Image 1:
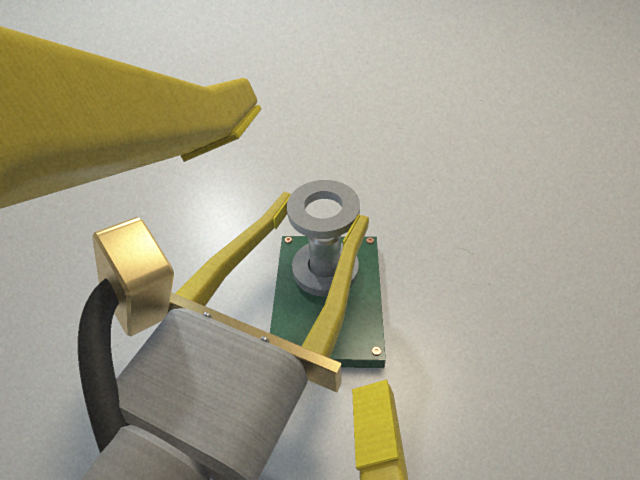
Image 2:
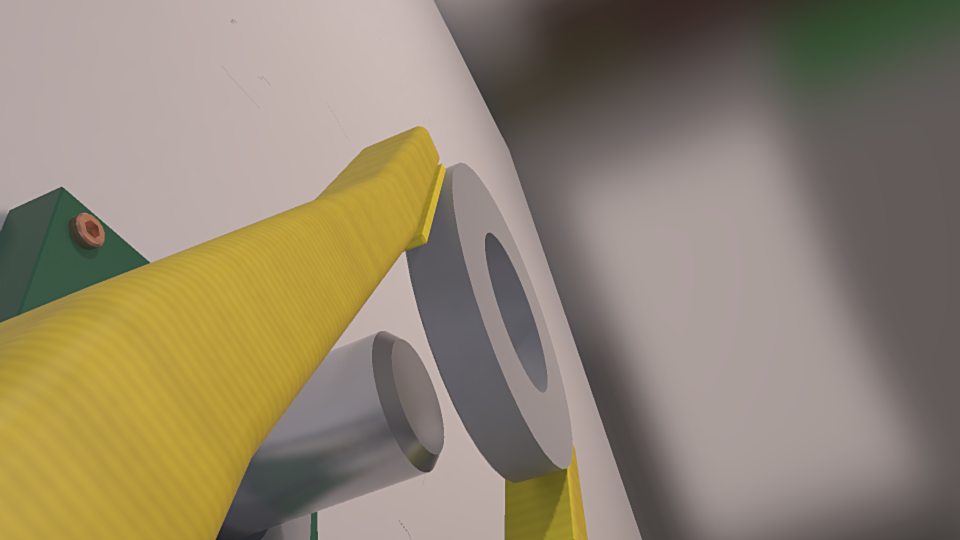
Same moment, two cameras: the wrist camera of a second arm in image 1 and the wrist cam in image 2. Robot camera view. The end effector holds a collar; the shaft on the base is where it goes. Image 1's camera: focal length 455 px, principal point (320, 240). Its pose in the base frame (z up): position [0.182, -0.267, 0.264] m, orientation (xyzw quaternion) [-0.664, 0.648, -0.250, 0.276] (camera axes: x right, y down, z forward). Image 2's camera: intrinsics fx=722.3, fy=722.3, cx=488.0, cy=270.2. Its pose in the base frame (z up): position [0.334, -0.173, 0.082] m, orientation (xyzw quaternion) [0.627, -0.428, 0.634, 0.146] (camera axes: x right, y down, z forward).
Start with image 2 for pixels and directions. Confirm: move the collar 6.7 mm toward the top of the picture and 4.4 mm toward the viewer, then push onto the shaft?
No. That move goes the wrong way. Swing the collar's rear end 2° away from the viewer, pivoting on its leading end. Shift the collar 6.7 mm toward the bottom of the picture and 4.4 mm toward the viewer. Then guide it straight on.
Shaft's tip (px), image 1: (324, 231)
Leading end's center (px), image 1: (323, 212)
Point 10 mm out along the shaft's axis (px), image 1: (324, 220)
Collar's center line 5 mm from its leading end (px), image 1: (323, 206)
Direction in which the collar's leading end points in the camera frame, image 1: [0.04, 0.66, 0.75]
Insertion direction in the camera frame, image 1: [0.03, 0.69, 0.72]
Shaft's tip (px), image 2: (419, 395)
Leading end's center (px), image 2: (472, 327)
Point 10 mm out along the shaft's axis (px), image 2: (481, 372)
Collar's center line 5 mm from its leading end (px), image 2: (503, 316)
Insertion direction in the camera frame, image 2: [-0.92, 0.36, 0.15]
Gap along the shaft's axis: 10.2 mm
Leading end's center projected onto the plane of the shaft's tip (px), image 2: (412, 350)
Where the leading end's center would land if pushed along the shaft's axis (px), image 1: (324, 223)
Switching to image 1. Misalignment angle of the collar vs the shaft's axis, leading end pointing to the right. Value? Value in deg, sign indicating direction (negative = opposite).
1
